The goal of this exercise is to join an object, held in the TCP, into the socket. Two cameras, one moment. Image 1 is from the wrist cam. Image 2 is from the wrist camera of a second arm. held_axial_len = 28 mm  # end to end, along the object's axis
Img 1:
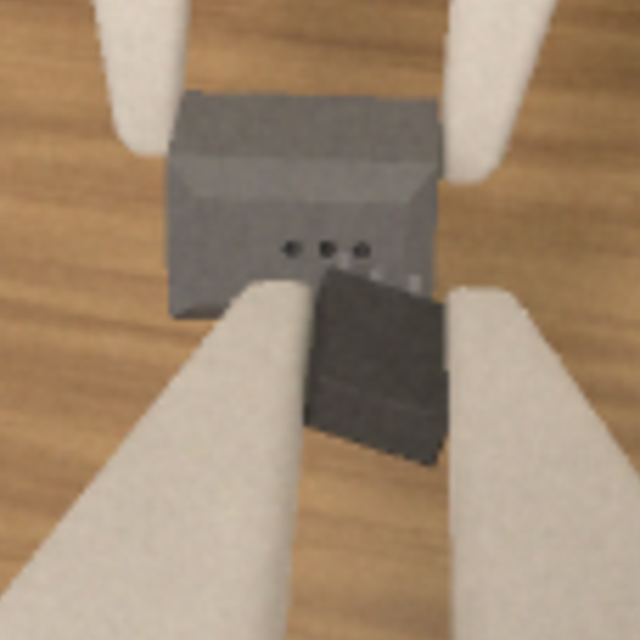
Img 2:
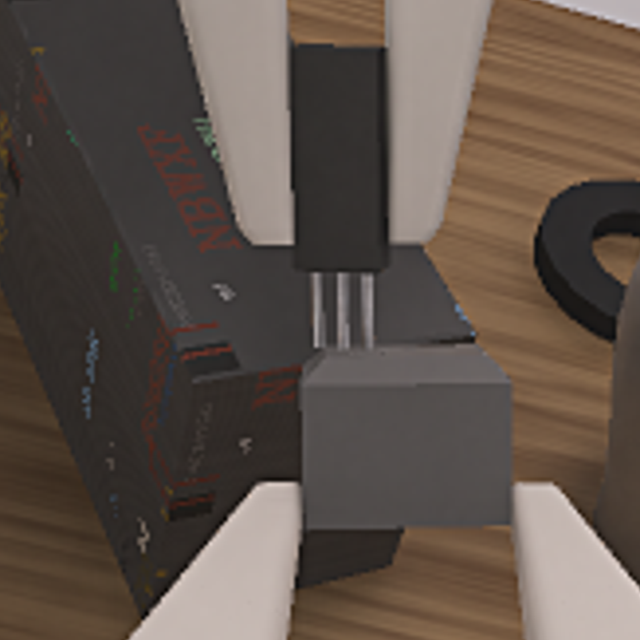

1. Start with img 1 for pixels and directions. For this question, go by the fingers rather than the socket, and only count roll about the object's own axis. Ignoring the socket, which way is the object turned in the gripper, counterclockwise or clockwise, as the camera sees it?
It's turned clockwise in the gripper.
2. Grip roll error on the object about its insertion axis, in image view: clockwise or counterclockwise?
clockwise
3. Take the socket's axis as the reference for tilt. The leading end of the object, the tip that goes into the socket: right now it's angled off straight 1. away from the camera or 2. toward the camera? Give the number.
1
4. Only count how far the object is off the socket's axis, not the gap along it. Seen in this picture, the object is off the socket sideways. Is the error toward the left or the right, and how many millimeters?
Toward the right, 3.8 mm
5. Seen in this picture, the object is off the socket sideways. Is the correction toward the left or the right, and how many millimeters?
Toward the left, 3.8 mm
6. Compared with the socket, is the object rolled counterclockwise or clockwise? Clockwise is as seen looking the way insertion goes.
clockwise
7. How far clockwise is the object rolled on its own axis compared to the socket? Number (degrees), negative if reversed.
18
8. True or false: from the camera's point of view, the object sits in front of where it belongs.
False
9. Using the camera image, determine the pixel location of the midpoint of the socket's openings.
[327, 251]
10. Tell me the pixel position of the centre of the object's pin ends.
[378, 269]
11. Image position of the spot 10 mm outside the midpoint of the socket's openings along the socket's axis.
[322, 309]
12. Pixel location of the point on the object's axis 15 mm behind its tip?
[378, 344]
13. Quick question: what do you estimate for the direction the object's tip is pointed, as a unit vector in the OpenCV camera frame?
[0.00, -0.33, 0.94]
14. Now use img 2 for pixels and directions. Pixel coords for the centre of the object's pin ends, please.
[343, 348]
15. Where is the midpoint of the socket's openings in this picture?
[383, 351]
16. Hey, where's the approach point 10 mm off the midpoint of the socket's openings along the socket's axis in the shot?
[382, 246]
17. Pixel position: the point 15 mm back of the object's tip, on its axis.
[339, 191]
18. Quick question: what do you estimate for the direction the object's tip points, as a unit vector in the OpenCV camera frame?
[0.00, 0.96, 0.28]
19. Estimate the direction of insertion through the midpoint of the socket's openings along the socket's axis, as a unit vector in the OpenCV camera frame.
[0.00, 0.98, 0.20]
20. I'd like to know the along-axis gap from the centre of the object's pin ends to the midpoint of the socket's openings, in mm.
0.2
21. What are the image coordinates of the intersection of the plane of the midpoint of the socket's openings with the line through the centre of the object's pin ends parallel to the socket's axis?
[343, 350]
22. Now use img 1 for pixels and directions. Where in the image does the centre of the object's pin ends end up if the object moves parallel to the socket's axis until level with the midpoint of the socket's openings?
[378, 268]
